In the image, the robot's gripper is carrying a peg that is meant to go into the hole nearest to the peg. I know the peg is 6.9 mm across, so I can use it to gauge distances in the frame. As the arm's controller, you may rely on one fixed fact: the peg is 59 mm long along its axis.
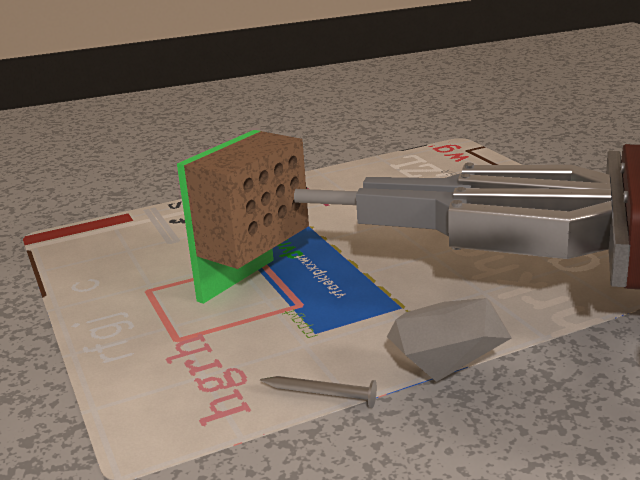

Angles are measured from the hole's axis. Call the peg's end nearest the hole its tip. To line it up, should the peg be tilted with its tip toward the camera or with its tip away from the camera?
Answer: Tilt it 19° with its tip away from the camera.
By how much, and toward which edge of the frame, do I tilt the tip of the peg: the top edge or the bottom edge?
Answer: 10° toward the top edge
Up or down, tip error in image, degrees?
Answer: Down 10°
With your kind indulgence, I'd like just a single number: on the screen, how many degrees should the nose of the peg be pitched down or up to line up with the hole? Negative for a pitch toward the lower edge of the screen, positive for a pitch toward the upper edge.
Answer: +10°
